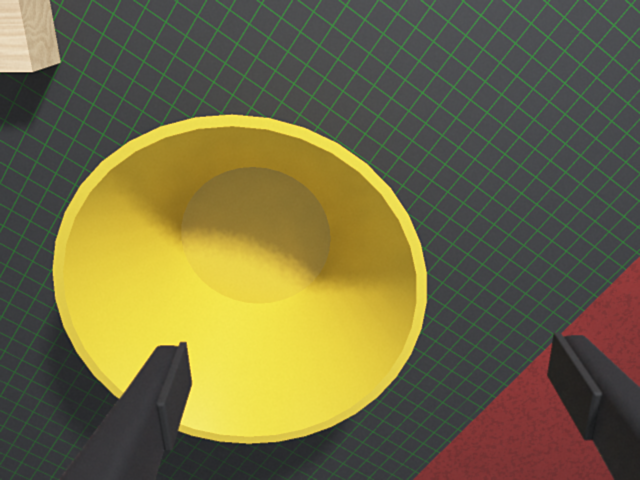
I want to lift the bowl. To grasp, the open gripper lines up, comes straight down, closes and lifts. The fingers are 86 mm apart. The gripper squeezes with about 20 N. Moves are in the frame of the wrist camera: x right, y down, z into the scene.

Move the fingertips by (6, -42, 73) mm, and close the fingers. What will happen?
It swings in the fingers, since they grip too far from its center of mass.

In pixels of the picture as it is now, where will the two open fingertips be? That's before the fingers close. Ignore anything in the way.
(250, 204) and (487, 197)

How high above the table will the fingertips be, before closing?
37 mm
